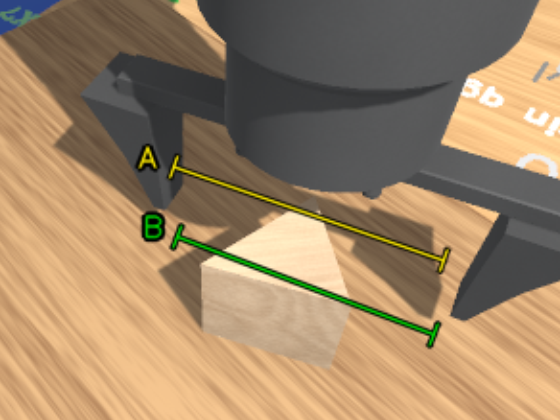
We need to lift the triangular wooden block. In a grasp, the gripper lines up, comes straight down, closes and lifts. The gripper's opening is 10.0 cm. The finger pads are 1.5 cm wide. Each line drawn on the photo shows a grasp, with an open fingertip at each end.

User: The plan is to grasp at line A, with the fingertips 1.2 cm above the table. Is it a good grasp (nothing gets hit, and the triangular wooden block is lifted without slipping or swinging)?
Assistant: No
